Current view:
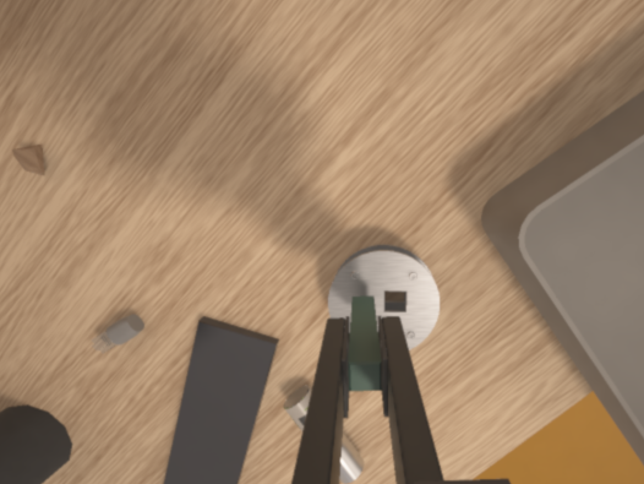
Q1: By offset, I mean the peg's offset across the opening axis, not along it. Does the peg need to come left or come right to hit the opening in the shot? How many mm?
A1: Right, 18 mm

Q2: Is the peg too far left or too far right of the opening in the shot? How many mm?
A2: Left, 18 mm

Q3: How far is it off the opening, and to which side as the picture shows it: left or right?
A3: 18 mm to the left

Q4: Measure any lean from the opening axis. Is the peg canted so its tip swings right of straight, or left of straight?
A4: Left
